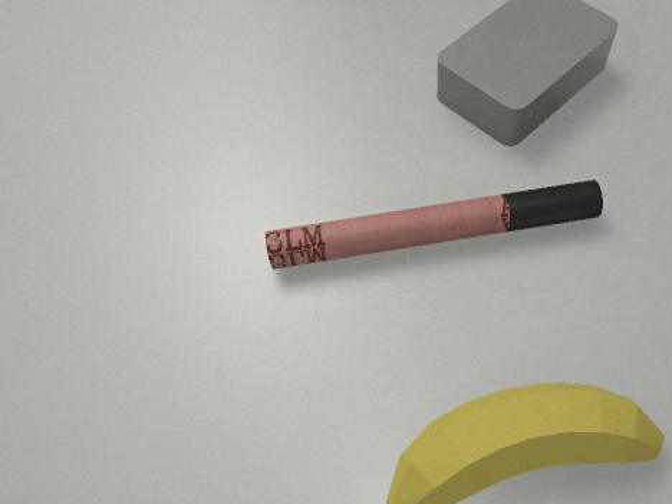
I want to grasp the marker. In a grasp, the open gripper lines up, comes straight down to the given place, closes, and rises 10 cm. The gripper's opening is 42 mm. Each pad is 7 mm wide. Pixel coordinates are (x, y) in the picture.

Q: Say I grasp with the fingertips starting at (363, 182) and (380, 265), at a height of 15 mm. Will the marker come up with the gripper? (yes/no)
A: no
